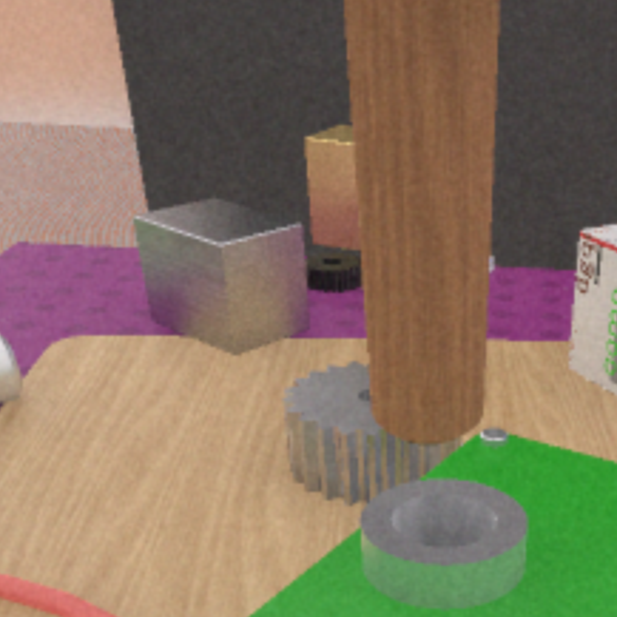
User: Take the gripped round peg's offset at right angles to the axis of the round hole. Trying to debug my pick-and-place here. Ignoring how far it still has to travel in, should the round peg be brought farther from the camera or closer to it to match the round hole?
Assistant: Farther

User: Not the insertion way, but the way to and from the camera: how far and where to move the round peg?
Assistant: 5.0 mm farther from the camera

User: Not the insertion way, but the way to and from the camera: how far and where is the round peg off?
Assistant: 5.0 mm too close to the camera

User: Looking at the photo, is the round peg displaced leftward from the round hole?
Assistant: Yes

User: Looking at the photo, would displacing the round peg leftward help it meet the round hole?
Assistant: No

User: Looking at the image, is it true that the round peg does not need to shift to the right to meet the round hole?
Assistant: No

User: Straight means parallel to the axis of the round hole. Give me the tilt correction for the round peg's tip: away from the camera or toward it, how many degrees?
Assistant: Toward the camera, 11.6°
